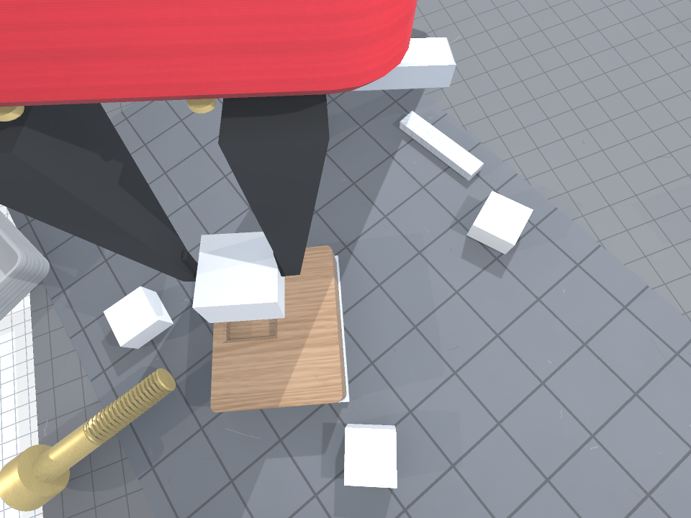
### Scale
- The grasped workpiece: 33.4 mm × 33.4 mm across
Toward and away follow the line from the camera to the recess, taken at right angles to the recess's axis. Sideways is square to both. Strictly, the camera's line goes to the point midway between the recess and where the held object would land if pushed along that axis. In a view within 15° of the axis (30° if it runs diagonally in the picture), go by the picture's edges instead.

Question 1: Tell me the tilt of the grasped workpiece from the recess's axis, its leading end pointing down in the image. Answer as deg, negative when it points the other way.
10

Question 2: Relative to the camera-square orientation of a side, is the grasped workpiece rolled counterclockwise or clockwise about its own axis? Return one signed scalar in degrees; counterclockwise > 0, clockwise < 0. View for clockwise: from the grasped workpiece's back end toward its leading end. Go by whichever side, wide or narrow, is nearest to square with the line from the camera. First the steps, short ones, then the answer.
Across its leading end, its midline runs from x=213, y=288 to x=284, y=284
Square to the camera, that would run from x=216, y=304 to x=280, y=268
So it's rolled about 30° clockwise
Answer: -30

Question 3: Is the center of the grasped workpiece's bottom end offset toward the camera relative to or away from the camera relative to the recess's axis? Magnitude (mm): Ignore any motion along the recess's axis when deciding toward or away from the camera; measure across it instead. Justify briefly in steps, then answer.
Leading end at x=249, y=286, recess at x=249, y=312
Gap along the axis ≈ 87.2 mm
Pushed straight in, it lands at x=292, y=316
Its miss has a component of 38.2 px toward the camera
Scale that way ≈ 1.34 px/mm
Offset = 38.2 / 1.34 = 28.5 mm
Answer: 28.5 mm toward

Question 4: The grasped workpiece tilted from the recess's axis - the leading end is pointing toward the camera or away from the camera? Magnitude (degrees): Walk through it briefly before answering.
Leading end at x=249, y=286
20 mm back along its center line: x=238, y=268
If it were straight, that would be at x=232, y=274
The difference has a component of 0.9 px toward the camera
At about 2.18 px/mm, that's 0.9 / 2.18 = 0.4 mm
Its back end leans asin(0.4 / 20) = 1° that way, so its leading end points away from the camera
Answer: 1° away
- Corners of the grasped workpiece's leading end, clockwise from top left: x=216, y=257, x=284, y=253, x=284, y=318, x=209, y=323
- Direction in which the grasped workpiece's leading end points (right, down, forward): [-0.01, 0.45, 0.89]
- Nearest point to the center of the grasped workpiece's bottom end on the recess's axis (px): x=187, y=281
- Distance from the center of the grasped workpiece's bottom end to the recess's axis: 31.1 mm
